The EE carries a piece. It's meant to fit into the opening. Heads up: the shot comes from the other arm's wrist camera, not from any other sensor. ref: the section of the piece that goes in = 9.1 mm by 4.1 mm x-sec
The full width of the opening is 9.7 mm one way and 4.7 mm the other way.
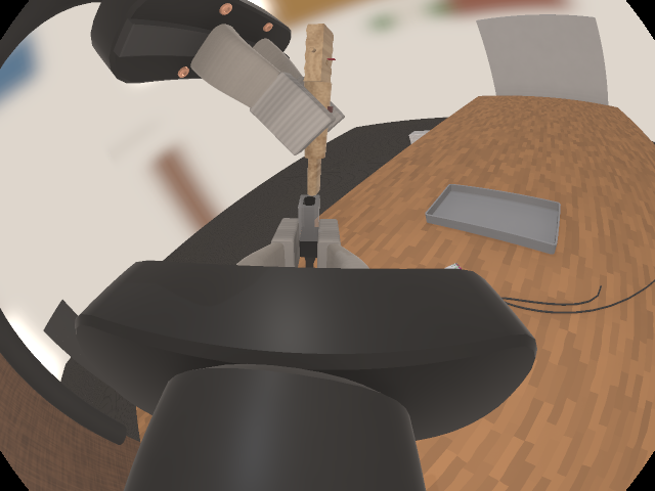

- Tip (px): (313, 192)
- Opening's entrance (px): (309, 200)
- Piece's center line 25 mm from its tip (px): (315, 135)
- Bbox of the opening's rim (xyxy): [303, 196, 314, 205]
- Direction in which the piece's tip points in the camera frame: [-0.05, 0.82, 0.57]
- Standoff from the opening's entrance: 4.2 mm
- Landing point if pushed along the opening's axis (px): (313, 200)
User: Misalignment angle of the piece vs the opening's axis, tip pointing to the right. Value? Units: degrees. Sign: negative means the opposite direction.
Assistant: -1
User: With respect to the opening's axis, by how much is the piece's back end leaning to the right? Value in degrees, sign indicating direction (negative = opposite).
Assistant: 1
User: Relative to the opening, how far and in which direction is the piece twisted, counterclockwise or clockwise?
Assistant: It's twisted 14° clockwise.
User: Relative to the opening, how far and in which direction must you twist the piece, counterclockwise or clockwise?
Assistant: Twist it 14° counterclockwise.
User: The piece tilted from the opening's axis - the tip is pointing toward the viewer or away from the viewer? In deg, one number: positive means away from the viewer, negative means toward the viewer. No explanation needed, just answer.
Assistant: 0
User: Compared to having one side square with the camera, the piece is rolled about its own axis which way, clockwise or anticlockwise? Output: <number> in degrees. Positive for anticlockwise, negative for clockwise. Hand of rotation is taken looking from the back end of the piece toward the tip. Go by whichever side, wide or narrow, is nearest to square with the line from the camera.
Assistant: -16
